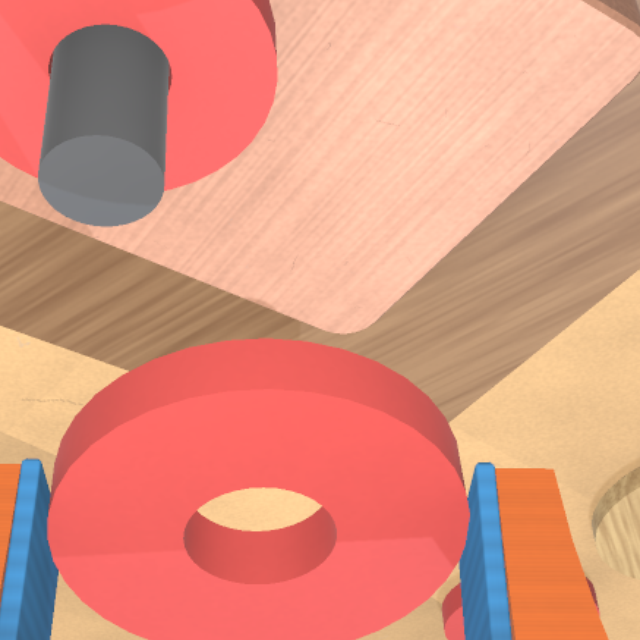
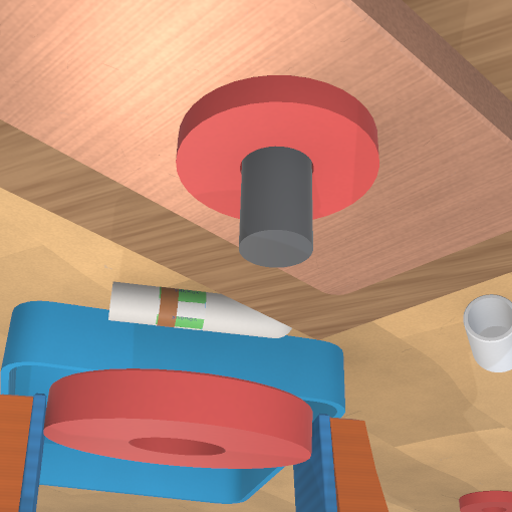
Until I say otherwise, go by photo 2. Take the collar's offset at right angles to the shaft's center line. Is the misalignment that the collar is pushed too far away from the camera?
No

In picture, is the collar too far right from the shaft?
No

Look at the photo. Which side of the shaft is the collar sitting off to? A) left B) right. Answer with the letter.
A

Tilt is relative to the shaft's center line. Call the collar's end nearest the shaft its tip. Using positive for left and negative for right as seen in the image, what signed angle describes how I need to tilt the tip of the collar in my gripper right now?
1.7°

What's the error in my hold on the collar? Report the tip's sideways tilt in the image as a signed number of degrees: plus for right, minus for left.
1.7°

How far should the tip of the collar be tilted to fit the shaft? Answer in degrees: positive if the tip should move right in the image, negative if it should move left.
-1.7°

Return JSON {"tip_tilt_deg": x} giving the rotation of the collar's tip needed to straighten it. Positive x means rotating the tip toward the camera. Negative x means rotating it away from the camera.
{"tip_tilt_deg": -7.6}

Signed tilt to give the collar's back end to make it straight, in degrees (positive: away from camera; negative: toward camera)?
-7.6°
